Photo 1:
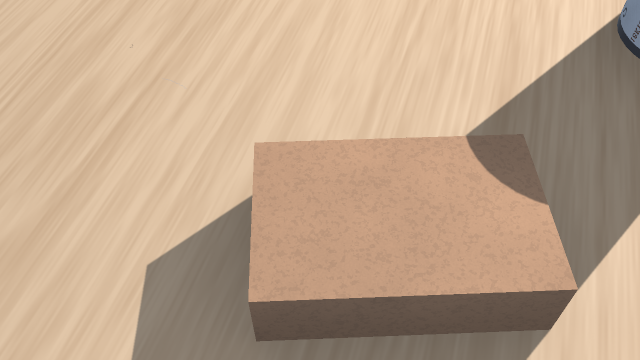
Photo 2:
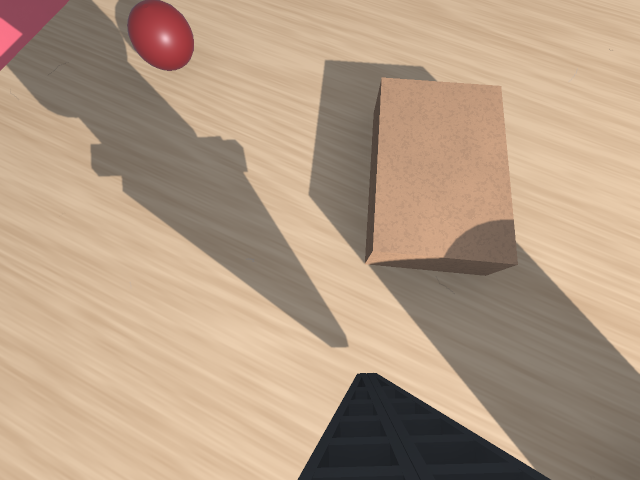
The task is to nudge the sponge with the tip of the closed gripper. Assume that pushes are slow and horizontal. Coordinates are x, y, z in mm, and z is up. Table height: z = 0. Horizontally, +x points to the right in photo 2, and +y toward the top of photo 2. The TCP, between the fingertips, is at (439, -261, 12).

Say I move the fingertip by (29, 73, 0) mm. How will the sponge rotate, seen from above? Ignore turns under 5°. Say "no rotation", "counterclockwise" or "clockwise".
no rotation

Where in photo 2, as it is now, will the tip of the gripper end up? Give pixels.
(411, 237)

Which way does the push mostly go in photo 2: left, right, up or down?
up

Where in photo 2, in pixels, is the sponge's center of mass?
(432, 175)
